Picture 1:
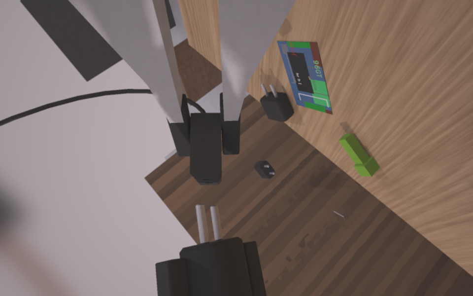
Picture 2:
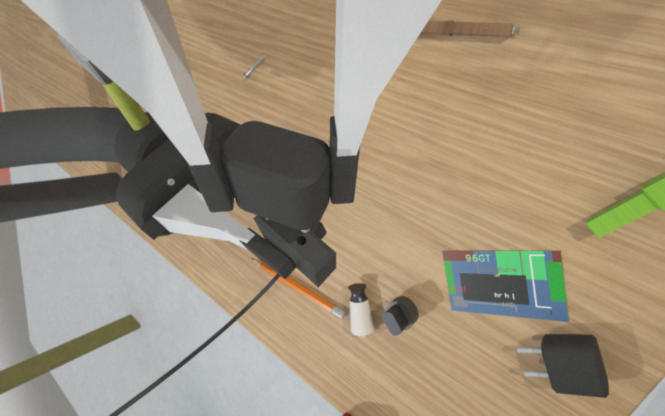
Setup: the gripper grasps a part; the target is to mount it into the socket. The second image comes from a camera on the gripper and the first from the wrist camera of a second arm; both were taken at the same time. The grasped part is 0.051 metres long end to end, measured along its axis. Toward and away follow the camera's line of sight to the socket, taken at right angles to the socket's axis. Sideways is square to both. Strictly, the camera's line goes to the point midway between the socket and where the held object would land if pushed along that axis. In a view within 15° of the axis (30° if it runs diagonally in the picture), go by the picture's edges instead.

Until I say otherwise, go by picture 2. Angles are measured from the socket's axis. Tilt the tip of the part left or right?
Right
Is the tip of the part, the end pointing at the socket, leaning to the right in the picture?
No
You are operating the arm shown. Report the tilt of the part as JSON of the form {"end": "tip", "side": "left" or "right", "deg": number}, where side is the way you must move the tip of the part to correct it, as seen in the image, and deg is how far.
{"end": "tip", "side": "right", "deg": 5}
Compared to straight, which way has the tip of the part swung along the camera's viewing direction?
Toward the camera
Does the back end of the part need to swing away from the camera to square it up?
No
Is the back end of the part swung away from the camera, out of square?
Yes
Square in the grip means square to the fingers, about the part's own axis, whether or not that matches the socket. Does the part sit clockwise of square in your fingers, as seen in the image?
Yes
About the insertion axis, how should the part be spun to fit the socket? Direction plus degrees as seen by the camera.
CW 21°
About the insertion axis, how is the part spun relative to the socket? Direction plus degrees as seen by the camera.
CCW 21°
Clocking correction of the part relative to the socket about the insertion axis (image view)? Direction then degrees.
CW 21 deg
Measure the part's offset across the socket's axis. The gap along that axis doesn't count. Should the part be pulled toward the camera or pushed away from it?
pushed
